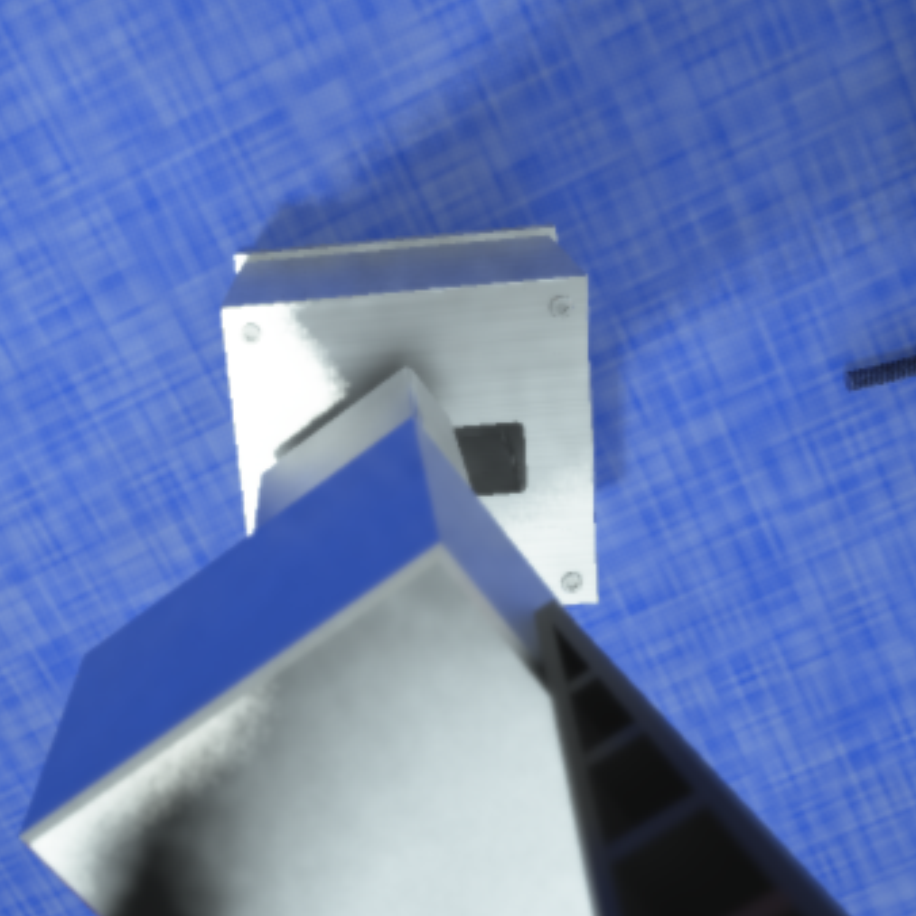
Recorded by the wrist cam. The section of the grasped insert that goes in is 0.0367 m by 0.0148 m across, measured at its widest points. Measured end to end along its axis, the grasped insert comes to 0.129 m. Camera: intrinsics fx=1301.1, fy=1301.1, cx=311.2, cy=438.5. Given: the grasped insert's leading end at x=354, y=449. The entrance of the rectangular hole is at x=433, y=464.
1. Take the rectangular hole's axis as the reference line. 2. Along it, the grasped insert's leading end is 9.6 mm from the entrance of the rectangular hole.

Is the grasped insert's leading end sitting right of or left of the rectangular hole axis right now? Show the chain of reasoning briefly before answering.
Leading end at x=354, y=449, rectangular hole at x=433, y=464
Gap along the axis ≈ 9.6 mm
Pushed straight in, it lands at x=354, y=435
Its miss has a component of 76.1 px left
Scale that way ≈ 5.0 px/mm
Offset = 76.1 / 5.0 = 15.2 mm
=> left
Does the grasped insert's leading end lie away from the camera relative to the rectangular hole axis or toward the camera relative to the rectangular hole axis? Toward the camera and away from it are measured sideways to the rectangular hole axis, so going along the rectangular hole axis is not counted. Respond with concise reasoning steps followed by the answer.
Leading end at x=354, y=449, rectangular hole at x=433, y=464
Gap along the axis ≈ 9.6 mm
Pushed straight in, it lands at x=354, y=435
Its miss has a component of 36.1 px toward the camera
Scale that way ≈ 4.75 px/mm
Offset = 36.1 / 4.75 = 7.6 mm
=> toward
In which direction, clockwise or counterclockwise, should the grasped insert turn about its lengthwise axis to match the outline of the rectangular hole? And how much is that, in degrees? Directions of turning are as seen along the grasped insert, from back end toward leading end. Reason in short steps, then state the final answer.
Across its leading end, its midline runs from x=279, y=504 to x=431, y=393
Matched to the rectangular hole, that would run from x=259, y=458 to x=449, y=441
So it's rolled about 33° counterclockwise
=> clockwise, 33°
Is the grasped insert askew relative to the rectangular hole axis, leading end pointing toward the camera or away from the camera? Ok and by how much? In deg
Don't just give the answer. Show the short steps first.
If it were straight, the grasped insert would be seen about 18° from end-on
It's seen about 19° from end-on
Its back end leans 19 - 18 = 1° away from the camera, so its leading end points toward the camera
=> toward, 1°
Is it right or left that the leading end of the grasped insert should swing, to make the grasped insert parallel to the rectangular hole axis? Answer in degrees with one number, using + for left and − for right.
-1
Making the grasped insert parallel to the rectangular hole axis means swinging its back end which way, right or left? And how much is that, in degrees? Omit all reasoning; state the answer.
left, 1°
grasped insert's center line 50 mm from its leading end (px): x=361, y=555
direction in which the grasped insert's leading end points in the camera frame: [0.01, -0.32, 0.95]
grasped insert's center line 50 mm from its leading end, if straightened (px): x=353, y=547
